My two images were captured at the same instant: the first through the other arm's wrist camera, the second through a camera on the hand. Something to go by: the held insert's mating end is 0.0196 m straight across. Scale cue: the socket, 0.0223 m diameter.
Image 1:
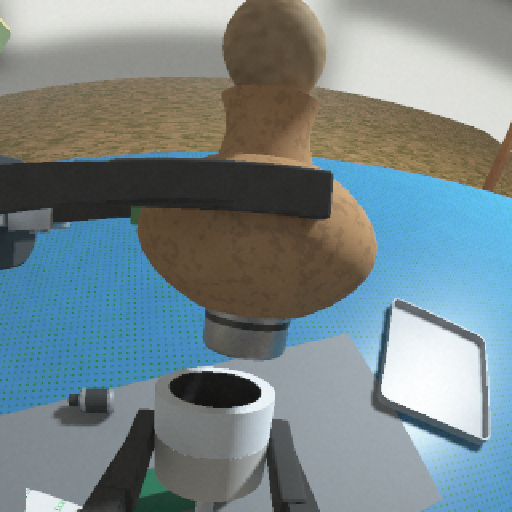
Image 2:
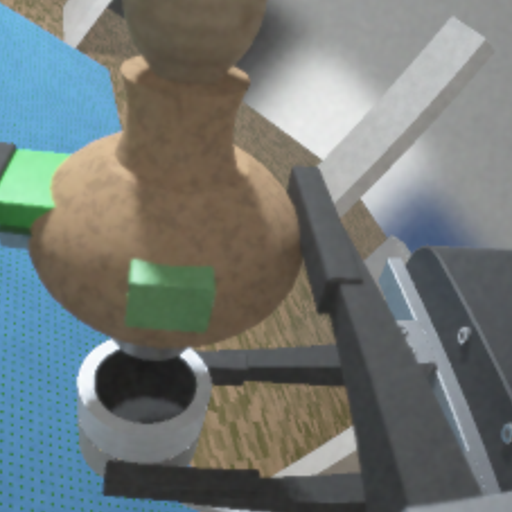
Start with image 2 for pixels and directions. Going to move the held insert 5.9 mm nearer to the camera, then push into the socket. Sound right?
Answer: Not yet. Swing the held insert's tail end 2° nearer to the camera, pivoting on its tip. Then make that move, and push it straight in.
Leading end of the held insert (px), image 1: (243, 346)
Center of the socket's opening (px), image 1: (215, 387)
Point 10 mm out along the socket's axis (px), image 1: (218, 348)
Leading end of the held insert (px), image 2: (151, 329)
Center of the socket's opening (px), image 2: (145, 381)
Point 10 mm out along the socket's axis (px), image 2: (148, 352)
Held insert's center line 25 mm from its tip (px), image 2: (165, 235)
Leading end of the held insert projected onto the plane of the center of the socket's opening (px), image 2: (147, 362)
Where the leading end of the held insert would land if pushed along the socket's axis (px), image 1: (239, 390)

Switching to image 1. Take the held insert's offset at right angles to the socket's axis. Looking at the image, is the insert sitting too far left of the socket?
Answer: No

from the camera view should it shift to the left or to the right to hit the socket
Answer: to the left

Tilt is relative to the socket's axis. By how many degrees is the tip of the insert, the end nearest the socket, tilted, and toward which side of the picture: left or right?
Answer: 2° to the left

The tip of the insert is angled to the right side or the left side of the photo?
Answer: It is angled to the left side.
